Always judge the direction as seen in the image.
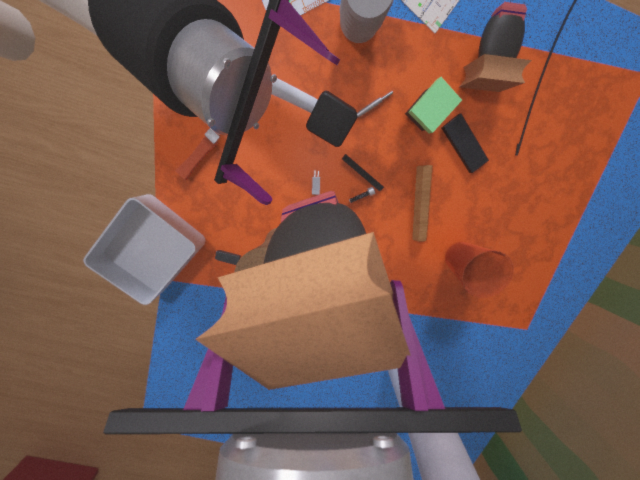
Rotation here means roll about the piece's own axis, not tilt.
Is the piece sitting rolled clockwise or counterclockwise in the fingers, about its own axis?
Counterclockwise
